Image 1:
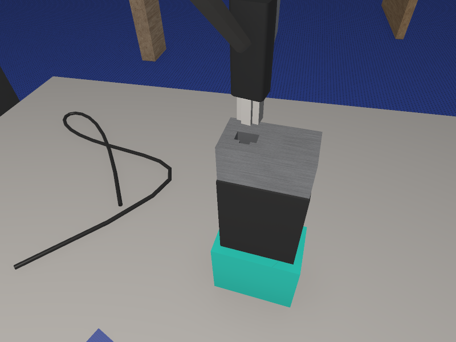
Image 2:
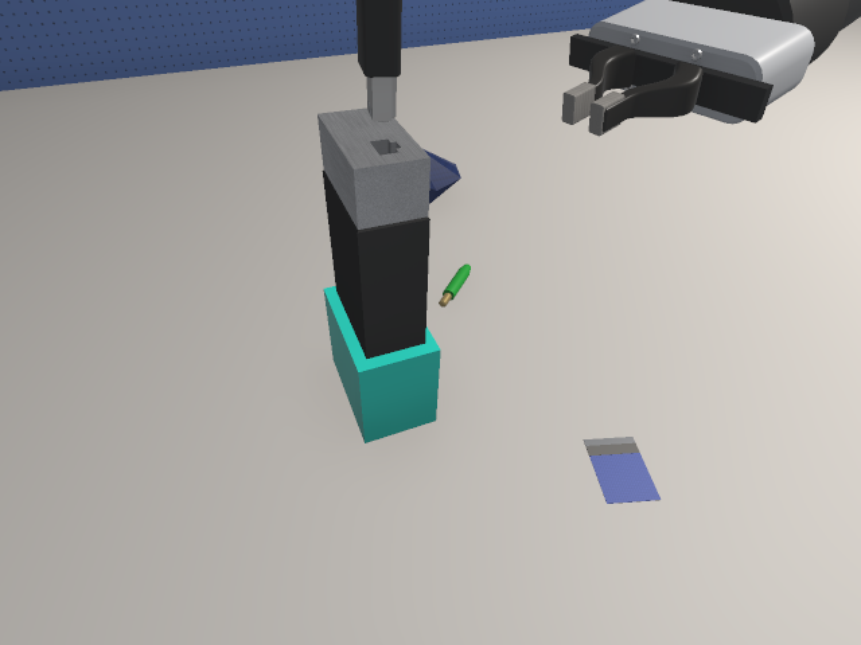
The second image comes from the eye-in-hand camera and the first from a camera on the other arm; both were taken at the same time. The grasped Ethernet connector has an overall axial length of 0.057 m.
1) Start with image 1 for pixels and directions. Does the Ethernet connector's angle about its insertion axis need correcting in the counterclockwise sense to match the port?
Yes.

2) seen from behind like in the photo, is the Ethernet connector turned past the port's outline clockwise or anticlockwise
clockwise

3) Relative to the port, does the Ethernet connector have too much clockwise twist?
Yes.

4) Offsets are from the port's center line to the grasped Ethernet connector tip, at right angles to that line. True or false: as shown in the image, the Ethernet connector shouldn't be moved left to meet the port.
False
